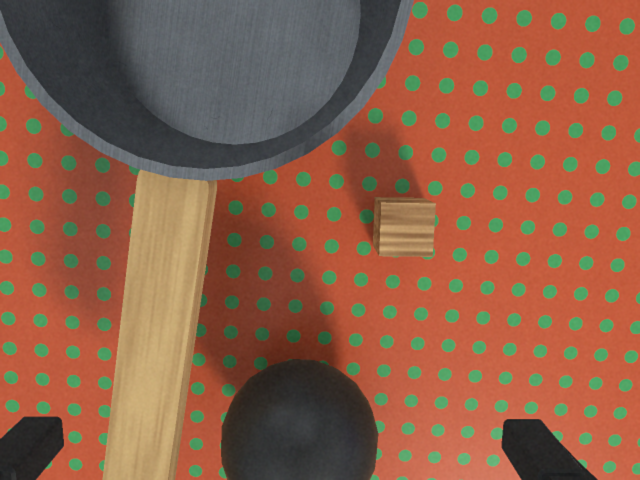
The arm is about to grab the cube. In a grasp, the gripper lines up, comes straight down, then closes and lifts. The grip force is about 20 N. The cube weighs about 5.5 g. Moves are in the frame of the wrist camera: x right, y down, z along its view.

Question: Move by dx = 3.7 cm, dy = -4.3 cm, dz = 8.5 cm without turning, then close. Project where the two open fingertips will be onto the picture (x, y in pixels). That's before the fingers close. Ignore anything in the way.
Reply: [278, 229] and [516, 232]

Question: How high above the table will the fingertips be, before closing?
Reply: 2.5 cm

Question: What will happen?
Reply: The fingers miss it, and close on air.

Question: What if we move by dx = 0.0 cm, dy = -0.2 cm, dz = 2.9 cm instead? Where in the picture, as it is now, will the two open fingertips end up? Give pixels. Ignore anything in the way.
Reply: [120, 382] and [461, 384]

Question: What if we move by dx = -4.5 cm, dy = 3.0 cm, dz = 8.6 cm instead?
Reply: [61, 423] and [300, 424]

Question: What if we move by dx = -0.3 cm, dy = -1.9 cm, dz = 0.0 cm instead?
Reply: [47, 338] and [484, 341]
